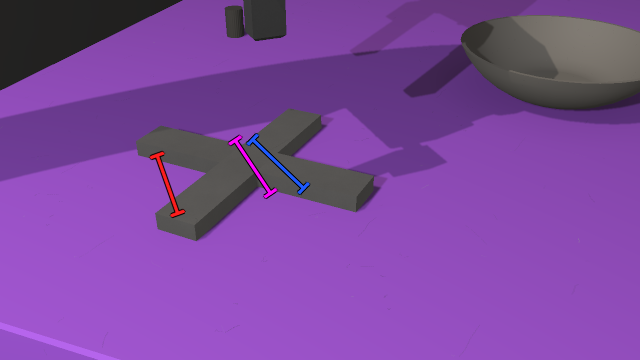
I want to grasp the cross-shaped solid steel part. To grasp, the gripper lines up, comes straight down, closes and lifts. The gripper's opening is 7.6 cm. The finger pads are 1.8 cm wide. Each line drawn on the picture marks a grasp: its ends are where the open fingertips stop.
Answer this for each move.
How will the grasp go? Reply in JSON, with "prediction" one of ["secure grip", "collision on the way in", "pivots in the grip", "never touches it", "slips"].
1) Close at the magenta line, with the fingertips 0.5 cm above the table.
{"prediction": "secure grip"}
